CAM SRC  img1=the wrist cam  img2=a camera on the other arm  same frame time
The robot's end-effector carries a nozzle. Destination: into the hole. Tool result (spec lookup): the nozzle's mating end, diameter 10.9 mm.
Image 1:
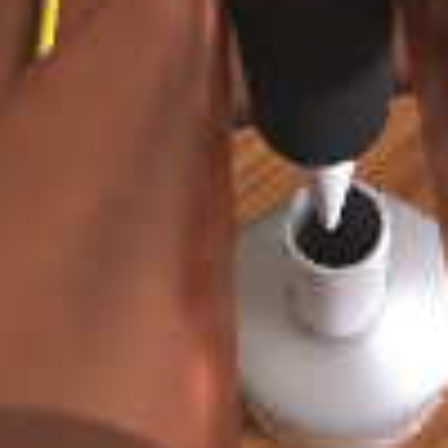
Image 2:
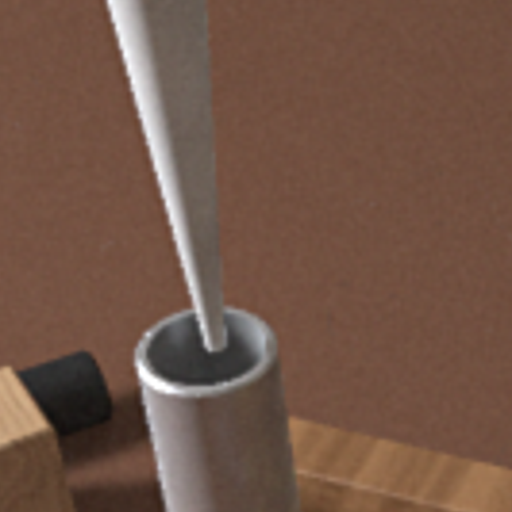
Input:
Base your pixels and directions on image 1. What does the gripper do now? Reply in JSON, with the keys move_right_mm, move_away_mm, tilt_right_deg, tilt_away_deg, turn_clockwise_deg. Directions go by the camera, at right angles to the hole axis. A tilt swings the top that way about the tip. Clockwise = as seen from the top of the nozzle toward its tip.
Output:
{"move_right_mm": 1.1, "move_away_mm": -0.3, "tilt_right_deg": 0, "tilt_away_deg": 0, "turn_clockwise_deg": 0}
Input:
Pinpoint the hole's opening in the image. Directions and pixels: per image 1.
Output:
[336, 224]
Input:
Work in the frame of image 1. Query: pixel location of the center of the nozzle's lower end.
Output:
[329, 223]
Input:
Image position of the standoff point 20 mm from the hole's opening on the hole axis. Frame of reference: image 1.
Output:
[334, 186]
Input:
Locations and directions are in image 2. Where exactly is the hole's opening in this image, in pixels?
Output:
[206, 348]
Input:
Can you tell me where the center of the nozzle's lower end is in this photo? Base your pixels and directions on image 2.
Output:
[216, 346]
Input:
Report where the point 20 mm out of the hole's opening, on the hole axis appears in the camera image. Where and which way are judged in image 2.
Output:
[181, 202]
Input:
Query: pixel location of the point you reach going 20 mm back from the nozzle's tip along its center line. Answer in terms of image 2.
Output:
[191, 200]
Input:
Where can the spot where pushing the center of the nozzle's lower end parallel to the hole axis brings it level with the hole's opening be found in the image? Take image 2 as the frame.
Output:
[216, 347]
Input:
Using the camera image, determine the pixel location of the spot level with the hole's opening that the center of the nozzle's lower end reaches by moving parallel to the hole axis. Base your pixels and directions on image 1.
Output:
[329, 223]
